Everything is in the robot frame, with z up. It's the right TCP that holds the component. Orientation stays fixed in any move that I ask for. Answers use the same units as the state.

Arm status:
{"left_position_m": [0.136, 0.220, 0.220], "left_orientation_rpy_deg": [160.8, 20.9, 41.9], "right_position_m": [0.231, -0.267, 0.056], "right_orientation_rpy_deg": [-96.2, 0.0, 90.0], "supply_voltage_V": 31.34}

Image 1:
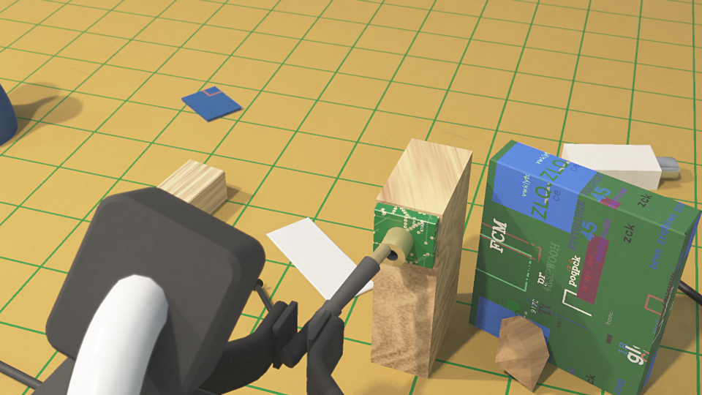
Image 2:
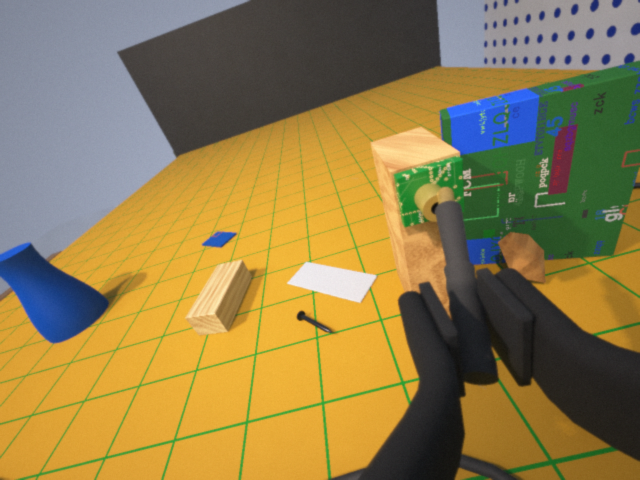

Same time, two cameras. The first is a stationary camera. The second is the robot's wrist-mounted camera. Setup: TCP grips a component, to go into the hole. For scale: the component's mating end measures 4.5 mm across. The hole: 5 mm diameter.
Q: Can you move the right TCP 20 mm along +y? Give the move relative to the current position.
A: [0.000, 0.020, 0.000]
